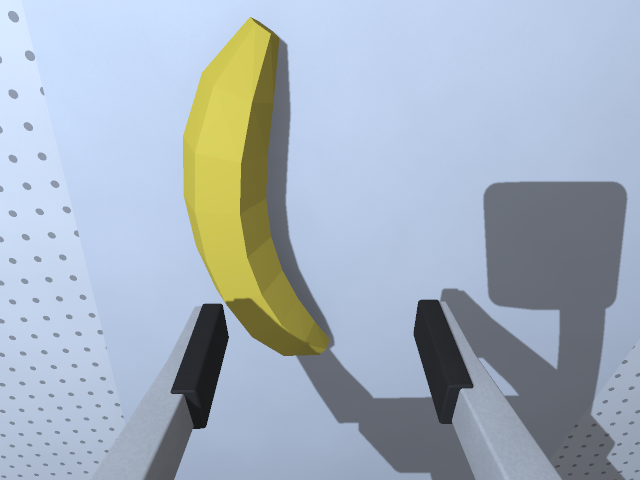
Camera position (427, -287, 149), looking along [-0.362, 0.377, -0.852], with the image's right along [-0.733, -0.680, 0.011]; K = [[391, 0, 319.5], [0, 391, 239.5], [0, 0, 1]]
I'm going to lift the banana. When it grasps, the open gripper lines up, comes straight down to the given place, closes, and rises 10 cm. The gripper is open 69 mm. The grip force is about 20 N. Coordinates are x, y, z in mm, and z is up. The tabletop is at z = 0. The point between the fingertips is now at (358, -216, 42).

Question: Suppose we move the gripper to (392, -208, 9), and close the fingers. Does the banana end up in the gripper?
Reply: Yes.
